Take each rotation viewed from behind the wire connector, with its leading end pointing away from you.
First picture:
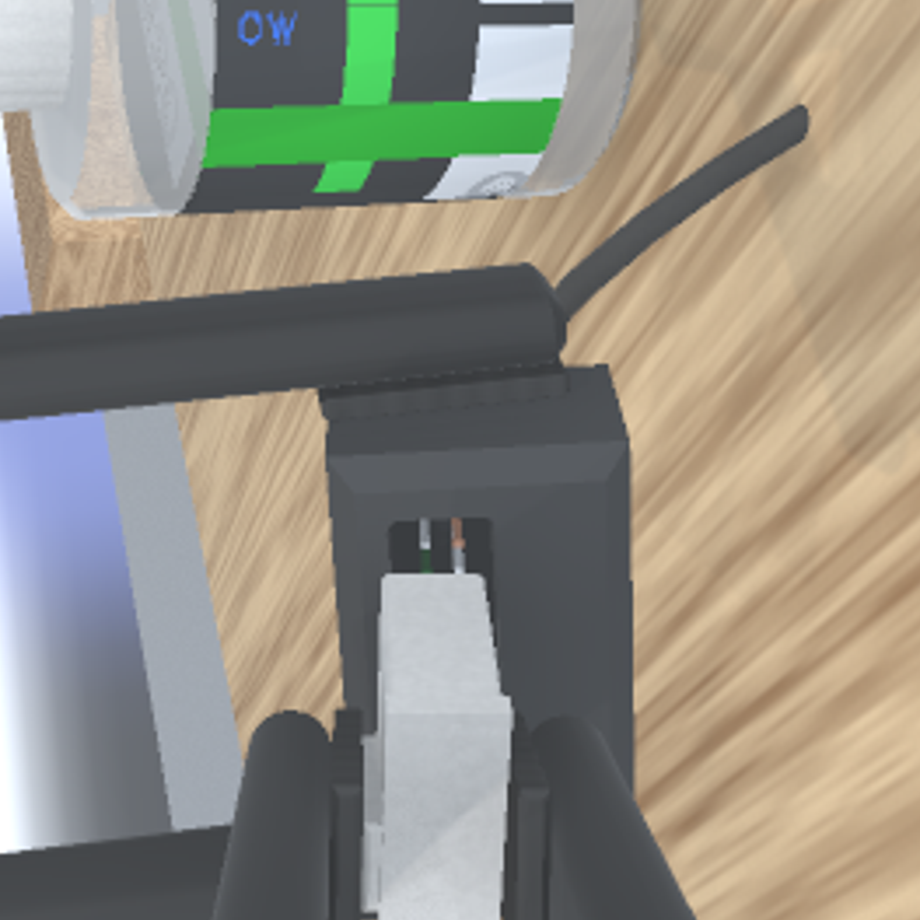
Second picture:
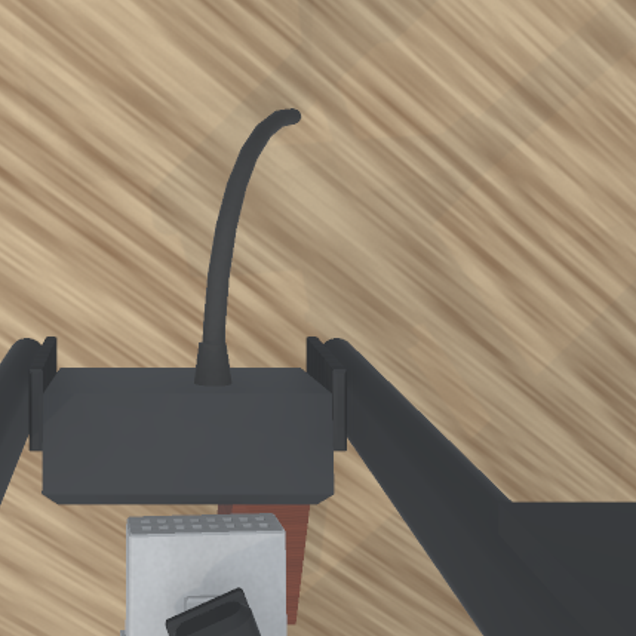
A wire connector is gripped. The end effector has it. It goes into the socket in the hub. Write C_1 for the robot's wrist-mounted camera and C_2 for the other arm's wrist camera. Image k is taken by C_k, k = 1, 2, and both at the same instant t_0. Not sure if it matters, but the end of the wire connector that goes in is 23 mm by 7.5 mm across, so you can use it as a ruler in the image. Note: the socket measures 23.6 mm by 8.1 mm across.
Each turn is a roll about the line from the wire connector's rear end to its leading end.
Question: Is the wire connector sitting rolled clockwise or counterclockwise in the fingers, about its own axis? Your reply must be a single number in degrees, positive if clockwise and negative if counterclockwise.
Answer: 0

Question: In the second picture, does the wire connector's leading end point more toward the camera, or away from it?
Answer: Toward
